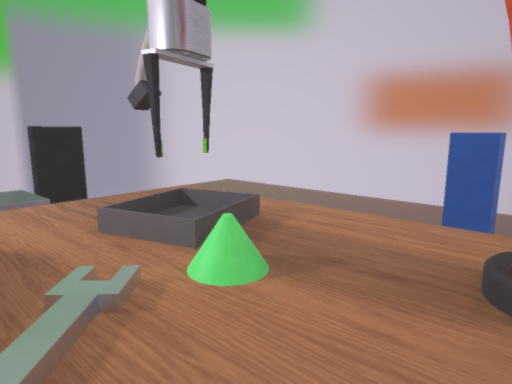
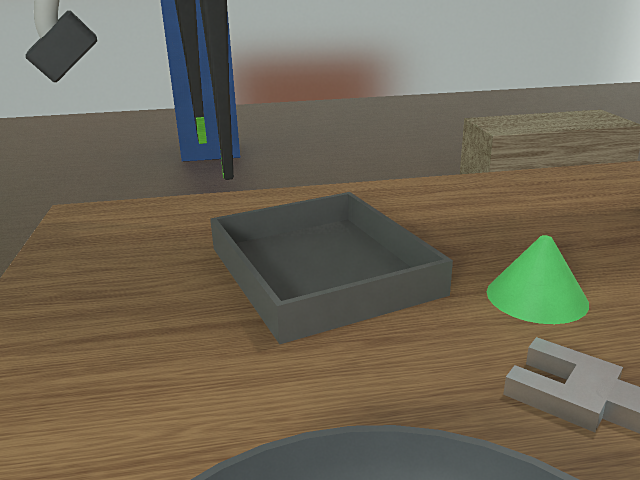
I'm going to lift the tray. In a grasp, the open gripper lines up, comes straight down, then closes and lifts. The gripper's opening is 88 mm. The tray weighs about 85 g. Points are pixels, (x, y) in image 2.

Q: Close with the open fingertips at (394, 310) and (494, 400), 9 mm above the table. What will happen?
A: The fingers miss it, and close on air.
